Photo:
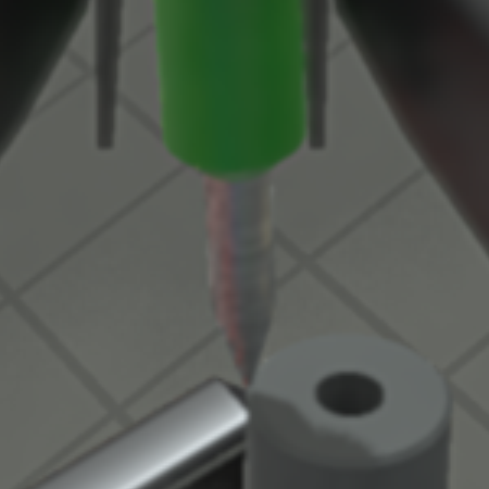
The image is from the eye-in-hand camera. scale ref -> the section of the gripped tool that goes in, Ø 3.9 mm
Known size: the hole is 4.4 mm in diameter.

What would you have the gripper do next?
Swing the gripped tool's tail end 3.0 degrees to the right, pivoting on its leading end. Shift the gripped tool 6 mm to the right. Then push it straight in.

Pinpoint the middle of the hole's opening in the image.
(349, 394)

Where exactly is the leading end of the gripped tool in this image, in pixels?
(247, 383)

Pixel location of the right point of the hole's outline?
(385, 395)

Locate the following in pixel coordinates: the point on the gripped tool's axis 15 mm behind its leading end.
(237, 176)

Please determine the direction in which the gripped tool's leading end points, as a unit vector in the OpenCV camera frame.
[0.04, 0.91, 0.42]

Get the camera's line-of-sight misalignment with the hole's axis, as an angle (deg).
51.4

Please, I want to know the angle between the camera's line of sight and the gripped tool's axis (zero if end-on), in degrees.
51.7

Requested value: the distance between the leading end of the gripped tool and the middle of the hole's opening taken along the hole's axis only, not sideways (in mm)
1

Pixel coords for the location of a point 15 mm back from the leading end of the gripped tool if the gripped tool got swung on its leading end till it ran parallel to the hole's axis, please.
(250, 176)

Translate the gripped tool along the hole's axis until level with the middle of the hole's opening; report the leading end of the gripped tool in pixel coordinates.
(247, 391)
